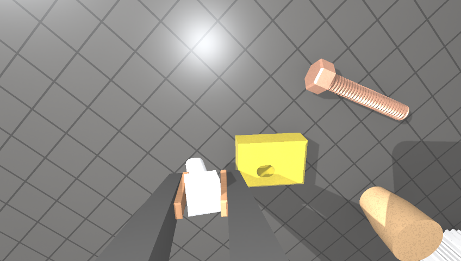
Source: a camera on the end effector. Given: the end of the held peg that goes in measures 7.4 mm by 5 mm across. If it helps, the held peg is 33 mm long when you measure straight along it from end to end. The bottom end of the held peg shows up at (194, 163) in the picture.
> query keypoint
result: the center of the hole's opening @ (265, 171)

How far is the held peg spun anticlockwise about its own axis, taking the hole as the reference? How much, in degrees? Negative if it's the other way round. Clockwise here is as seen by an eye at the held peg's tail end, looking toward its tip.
+1
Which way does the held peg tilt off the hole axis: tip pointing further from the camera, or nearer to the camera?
Further
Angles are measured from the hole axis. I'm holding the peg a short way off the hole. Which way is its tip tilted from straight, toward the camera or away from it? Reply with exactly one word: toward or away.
away
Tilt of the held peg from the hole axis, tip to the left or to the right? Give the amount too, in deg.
Left, 9°
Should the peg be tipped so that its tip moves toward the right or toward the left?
Its tip should move toward the right.
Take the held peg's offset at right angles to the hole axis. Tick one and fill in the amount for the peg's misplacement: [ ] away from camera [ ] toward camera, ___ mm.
Toward camera, 14.6 mm
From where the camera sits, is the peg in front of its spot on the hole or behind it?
in front
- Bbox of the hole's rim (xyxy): [256, 165, 274, 177]
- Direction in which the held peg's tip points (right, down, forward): [-0.22, -0.21, 0.95]
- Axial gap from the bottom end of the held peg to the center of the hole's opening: 7.0 mm
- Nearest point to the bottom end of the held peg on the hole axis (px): (269, 178)
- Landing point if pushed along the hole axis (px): (195, 156)
